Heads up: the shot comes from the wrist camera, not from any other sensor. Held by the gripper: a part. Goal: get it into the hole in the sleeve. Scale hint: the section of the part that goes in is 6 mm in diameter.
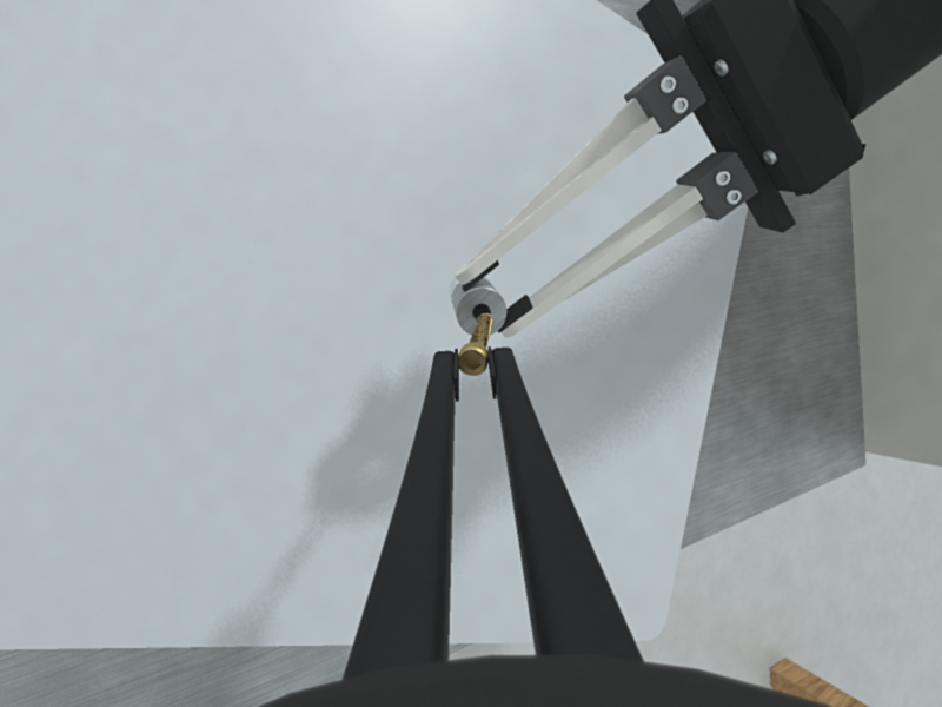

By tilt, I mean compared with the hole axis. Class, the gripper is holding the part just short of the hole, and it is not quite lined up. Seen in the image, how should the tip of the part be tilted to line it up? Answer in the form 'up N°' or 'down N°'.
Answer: down 3°

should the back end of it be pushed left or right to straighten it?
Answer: right

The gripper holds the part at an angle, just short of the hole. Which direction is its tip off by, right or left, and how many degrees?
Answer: Right, 12 degrees

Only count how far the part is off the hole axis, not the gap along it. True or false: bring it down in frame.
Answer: False

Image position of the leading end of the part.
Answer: [485, 320]

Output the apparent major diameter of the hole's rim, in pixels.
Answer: 19

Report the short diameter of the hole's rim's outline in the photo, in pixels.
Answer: 18

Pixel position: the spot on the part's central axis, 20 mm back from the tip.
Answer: [480, 337]

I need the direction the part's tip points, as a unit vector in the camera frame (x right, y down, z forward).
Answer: [0.12, -0.35, 0.93]

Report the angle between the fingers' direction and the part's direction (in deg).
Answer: 8

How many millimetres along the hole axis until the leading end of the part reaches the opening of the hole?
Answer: Can't tell exactly from nearly end-on: probably 0 to 14 mm. A look from the side would settle it.

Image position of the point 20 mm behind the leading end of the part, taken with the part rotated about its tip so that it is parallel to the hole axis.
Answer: [492, 334]

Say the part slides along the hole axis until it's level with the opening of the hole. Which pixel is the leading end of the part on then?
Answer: [483, 316]

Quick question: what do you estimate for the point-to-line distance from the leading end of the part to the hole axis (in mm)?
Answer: 1.8

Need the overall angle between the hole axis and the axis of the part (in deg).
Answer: 13
